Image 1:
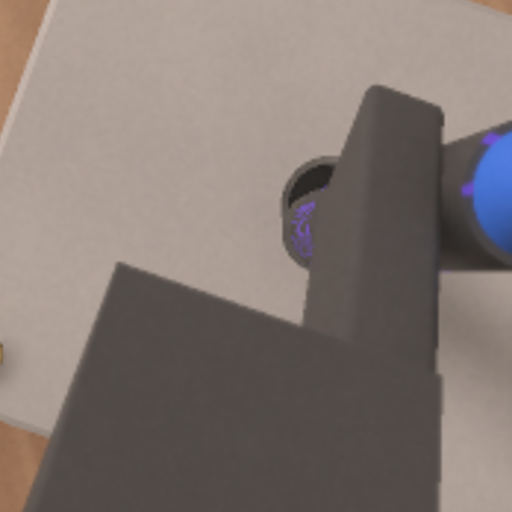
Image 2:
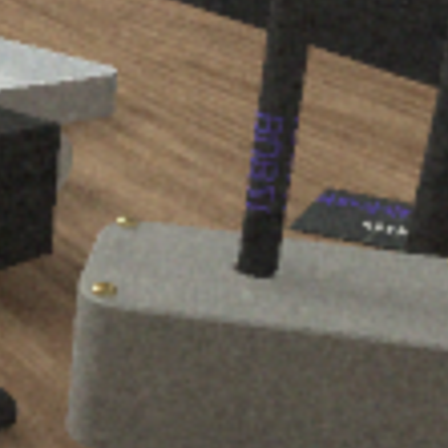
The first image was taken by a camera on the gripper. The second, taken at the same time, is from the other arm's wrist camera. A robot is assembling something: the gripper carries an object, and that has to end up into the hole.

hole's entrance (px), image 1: (330, 206)
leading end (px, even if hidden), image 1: (321, 231)
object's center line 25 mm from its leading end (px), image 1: (347, 227)
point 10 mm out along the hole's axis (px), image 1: (340, 208)
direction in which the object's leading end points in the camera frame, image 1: [-0.16, 0.20, 0.97]
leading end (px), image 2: (257, 272)
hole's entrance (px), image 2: (257, 269)
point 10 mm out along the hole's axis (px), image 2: (264, 221)
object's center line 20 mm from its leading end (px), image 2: (270, 173)
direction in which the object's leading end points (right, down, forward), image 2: [-0.10, 0.92, 0.37]
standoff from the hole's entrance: 0.3 mm
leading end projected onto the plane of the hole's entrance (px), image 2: (256, 273)
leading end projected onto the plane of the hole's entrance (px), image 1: (320, 231)
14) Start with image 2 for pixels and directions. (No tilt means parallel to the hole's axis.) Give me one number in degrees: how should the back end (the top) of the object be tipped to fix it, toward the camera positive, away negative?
+2.6°
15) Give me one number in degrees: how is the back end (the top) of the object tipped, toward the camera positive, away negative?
-2.6°
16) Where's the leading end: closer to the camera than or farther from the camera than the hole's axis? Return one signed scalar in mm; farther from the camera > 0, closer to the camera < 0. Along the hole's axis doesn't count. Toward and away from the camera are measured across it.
-2.7
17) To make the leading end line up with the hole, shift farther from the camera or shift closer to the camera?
farther
